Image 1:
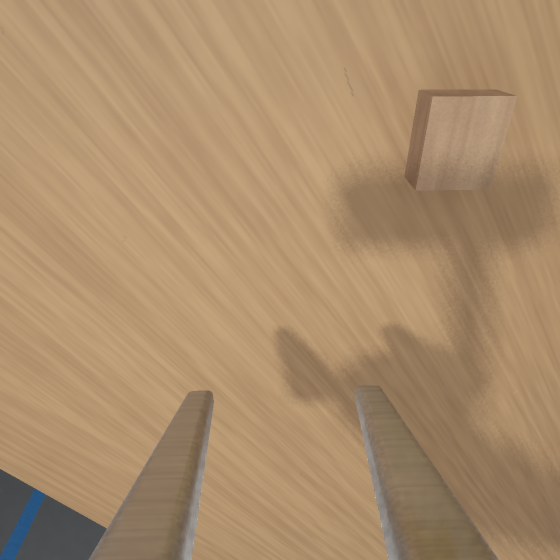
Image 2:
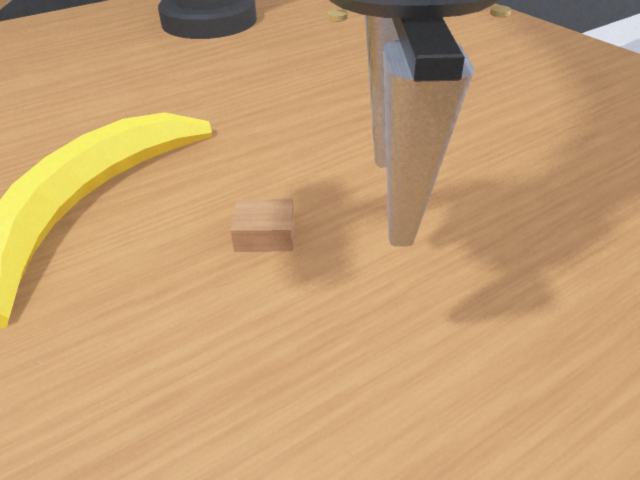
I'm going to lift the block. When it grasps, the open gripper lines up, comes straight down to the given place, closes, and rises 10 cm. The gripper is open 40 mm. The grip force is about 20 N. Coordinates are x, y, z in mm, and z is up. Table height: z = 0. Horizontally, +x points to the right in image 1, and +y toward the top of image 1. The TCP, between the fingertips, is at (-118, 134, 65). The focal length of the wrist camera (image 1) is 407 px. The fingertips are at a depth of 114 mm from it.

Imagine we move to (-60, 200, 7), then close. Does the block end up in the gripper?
Yes.

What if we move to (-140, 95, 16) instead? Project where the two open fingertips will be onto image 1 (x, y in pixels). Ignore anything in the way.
(185, 372) and (277, 369)

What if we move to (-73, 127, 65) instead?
(371, 412) and (508, 408)

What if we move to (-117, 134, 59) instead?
(221, 381) and (357, 377)

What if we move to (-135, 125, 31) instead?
(182, 342) and (291, 339)

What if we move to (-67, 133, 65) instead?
(394, 398) and (535, 394)

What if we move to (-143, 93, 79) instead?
(137, 527) and (268, 524)
